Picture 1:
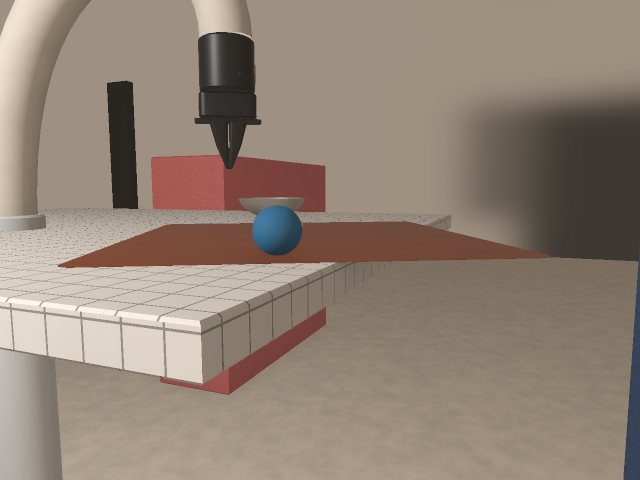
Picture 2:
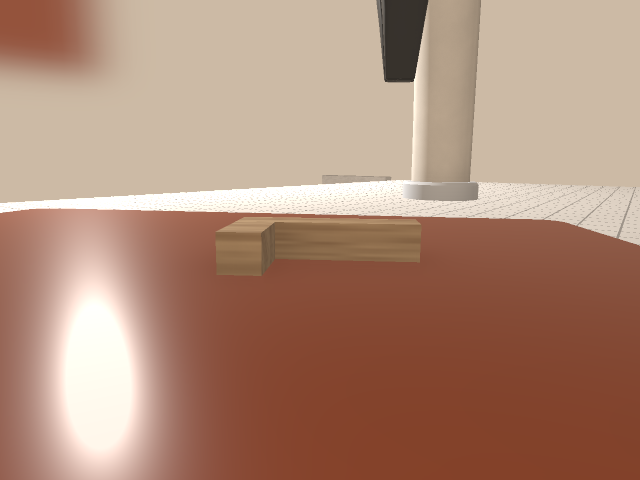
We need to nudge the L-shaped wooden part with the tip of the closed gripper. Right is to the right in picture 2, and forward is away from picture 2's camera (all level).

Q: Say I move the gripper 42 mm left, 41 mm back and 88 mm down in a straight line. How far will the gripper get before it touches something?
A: About 90 mm
